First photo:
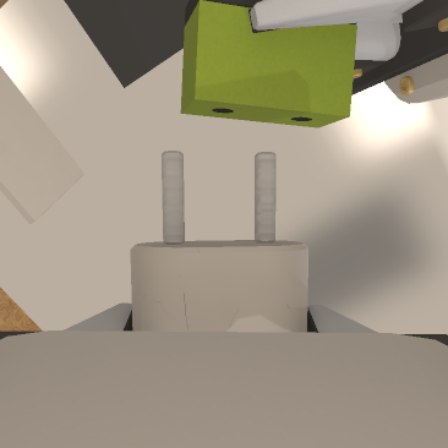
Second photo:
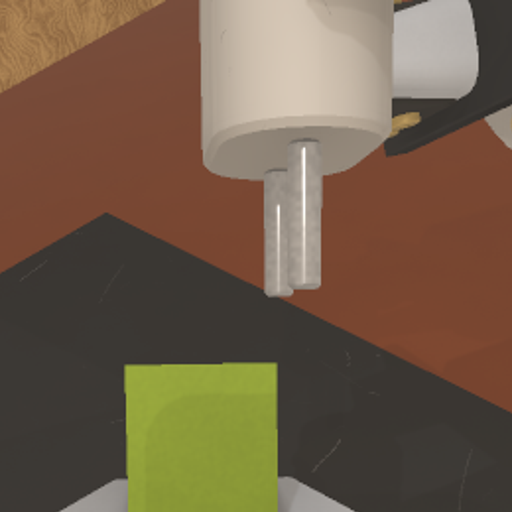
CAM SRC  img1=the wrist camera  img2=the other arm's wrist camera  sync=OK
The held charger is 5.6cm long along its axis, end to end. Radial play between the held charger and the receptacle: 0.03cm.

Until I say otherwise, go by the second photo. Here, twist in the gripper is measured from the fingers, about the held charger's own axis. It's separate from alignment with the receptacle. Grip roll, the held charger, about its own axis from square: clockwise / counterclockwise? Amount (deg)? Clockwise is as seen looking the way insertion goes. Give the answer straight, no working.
10 degrees clockwise
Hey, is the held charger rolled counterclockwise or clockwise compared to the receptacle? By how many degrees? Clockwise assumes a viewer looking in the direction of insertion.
5 degrees counterclockwise
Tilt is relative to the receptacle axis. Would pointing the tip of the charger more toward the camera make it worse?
No
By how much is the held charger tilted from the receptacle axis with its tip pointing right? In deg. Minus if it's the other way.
0
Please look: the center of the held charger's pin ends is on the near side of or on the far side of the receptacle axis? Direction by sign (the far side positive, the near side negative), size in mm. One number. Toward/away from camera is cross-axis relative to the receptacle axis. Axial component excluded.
+13.6
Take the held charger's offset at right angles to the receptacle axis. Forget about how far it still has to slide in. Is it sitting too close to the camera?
No
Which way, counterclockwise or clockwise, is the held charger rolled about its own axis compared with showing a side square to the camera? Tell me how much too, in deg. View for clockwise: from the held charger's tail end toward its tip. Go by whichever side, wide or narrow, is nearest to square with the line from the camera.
11 degrees counterclockwise
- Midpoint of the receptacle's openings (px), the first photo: (262, 115)
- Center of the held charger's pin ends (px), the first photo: (219, 152)
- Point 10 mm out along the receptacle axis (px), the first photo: (260, 159)
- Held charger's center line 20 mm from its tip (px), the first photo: (220, 251)
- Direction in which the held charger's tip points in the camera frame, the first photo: [-0.01, -0.99, -0.14]
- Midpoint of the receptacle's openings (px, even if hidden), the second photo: (200, 368)
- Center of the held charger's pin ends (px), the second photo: (290, 292)
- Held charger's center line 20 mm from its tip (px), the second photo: (290, 144)
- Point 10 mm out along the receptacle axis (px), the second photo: (199, 288)
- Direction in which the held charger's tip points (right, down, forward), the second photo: [0.02, 0.99, 0.16]
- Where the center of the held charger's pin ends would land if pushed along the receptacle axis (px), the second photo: (291, 369)
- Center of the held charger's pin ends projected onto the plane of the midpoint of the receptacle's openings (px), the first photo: (222, 96)
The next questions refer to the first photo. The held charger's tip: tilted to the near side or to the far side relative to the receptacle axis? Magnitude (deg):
1 degree to the near side
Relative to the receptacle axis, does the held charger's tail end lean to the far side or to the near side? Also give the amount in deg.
1 degree to the far side
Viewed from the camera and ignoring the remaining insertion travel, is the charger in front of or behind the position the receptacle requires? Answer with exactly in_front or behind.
in_front
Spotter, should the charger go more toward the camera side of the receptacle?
No
